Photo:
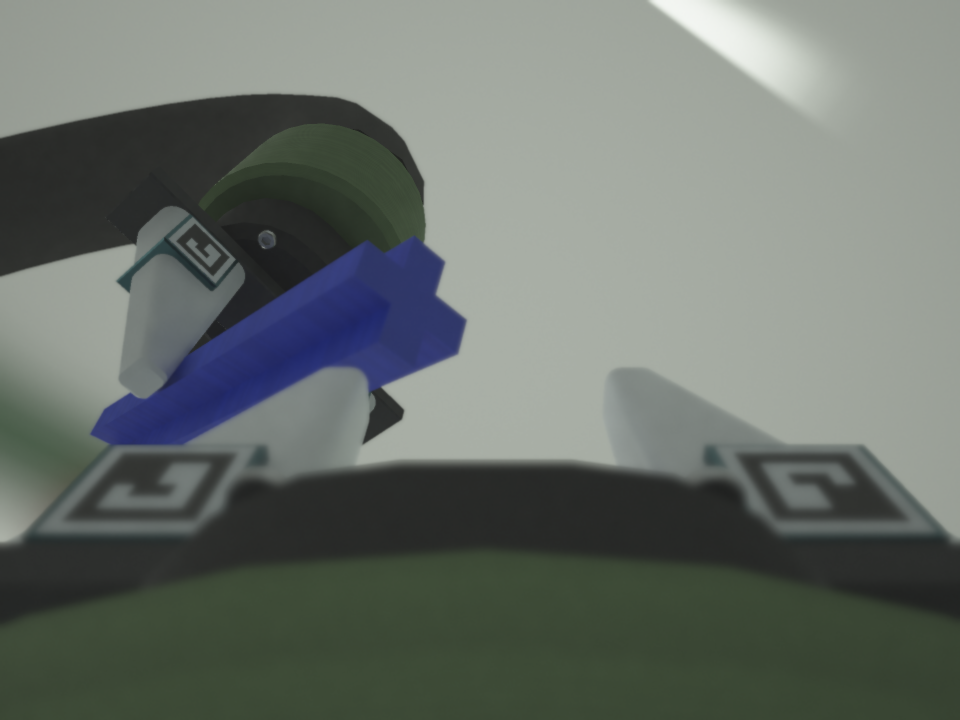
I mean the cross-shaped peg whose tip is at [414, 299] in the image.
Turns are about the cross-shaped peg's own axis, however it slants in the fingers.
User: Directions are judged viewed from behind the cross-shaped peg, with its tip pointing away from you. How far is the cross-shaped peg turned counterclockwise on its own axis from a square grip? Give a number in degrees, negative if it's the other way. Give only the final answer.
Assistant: -13

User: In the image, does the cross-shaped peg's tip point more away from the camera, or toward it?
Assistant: Toward

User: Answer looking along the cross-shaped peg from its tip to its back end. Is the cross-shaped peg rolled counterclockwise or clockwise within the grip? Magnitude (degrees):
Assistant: Counterclockwise, 13°

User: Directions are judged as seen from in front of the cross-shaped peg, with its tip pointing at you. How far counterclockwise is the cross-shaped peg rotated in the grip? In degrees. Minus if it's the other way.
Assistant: 13
